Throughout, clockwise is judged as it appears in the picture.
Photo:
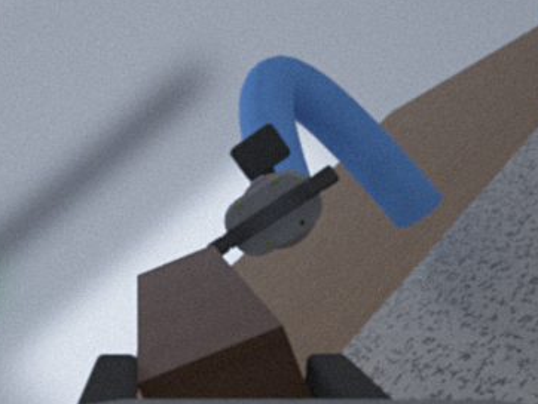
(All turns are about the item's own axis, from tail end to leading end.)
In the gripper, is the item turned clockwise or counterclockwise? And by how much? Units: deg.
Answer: counterclockwise, 22.3°
